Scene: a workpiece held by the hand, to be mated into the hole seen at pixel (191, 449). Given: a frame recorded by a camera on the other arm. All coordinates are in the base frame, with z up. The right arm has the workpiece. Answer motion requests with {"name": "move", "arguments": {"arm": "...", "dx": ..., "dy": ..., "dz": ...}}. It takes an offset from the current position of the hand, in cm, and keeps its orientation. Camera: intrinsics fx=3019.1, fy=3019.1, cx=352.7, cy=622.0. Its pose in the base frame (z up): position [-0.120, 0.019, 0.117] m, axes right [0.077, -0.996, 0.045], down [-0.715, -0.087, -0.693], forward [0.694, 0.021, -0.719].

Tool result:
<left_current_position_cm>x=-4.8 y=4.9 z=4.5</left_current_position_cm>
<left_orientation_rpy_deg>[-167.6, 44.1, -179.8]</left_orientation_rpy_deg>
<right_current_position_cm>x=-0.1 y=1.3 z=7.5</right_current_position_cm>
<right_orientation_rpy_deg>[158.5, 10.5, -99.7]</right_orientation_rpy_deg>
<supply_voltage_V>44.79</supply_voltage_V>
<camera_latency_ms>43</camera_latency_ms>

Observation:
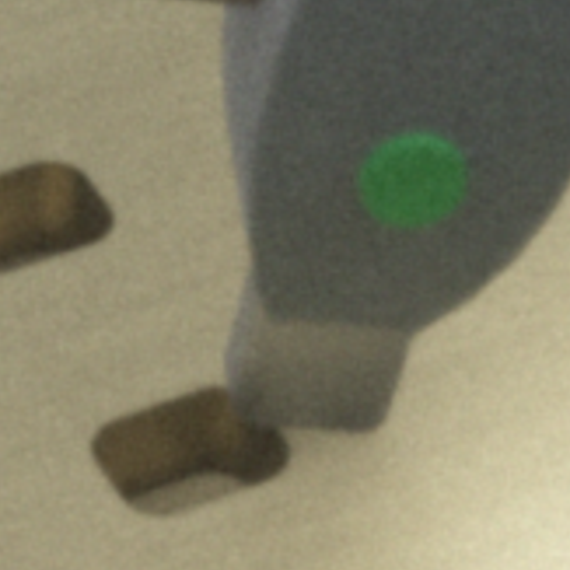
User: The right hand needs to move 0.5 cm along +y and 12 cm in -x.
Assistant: {"name": "move", "arguments": {"arm": "right", "dx": -12.0, "dy": 0.5, "dz": 0.0}}
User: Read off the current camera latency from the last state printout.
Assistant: 43 ms
